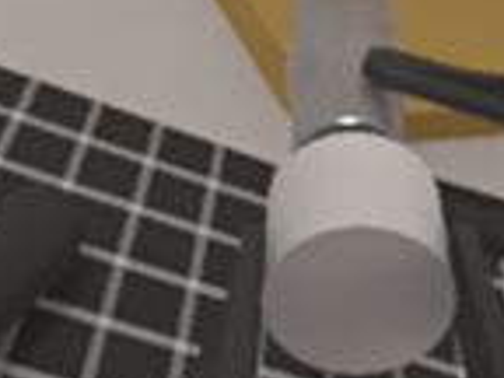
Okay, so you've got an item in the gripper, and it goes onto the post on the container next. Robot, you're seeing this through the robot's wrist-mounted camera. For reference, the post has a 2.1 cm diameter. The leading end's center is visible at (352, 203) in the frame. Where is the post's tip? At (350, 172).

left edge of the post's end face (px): (292, 175)
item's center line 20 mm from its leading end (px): (357, 290)
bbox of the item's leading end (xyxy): [269, 132, 437, 267]
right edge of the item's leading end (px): (437, 199)
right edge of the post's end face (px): (408, 170)
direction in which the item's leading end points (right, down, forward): [0.02, -0.47, 0.88]
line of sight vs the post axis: 31 deg
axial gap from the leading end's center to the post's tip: 1.51 cm
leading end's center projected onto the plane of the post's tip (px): (350, 155)
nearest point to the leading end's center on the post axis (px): (353, 222)

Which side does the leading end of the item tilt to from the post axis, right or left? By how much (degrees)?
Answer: 0 deg

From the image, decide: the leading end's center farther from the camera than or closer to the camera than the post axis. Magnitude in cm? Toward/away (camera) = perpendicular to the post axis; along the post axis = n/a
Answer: closer, 0.36 cm
